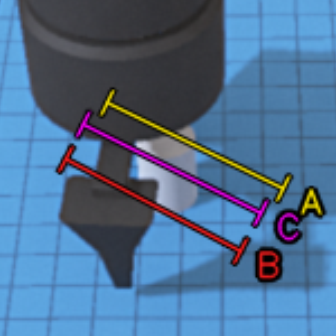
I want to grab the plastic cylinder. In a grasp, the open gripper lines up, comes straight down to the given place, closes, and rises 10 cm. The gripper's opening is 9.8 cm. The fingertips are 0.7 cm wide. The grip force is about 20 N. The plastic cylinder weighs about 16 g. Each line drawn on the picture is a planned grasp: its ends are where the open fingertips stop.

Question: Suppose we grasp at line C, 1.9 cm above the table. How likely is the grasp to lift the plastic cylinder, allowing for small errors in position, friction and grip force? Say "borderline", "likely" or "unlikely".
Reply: likely
